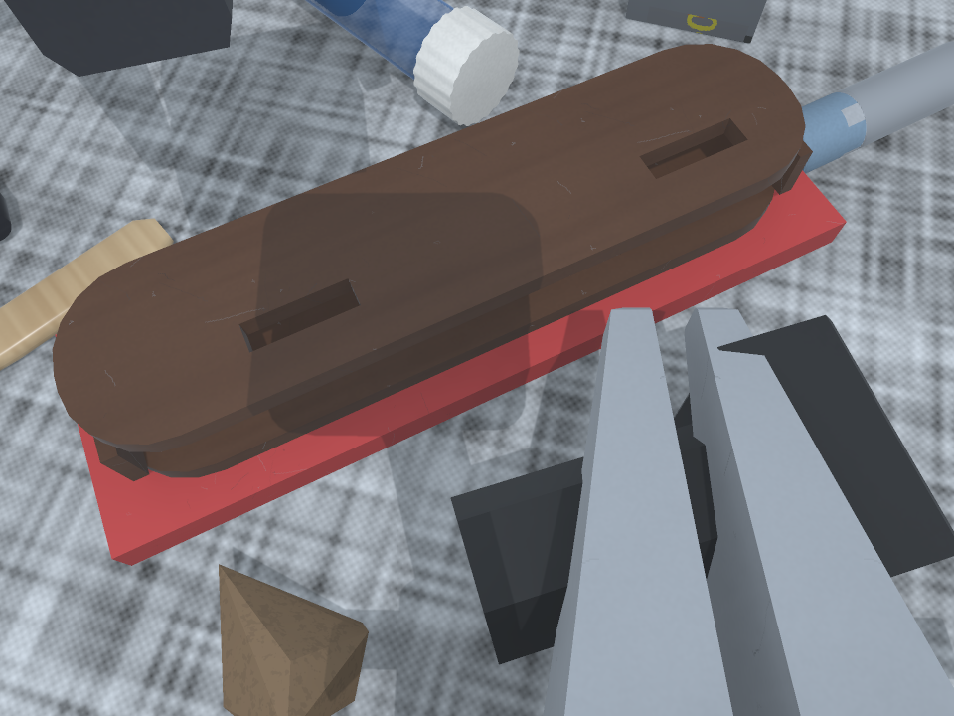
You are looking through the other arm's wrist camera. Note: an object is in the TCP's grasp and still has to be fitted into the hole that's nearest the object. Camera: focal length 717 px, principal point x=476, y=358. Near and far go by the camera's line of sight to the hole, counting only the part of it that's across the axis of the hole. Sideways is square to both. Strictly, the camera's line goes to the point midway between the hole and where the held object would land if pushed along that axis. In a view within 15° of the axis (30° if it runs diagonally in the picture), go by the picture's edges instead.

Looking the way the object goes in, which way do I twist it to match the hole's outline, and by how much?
Counterclockwise, 16.7°
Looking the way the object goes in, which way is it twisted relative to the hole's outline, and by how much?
Clockwise, 16.7°
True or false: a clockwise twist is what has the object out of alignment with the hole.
True
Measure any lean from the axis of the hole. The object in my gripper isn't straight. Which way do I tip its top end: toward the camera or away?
Toward the camera.
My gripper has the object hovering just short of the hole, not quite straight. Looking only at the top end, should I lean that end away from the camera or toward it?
Toward the camera.
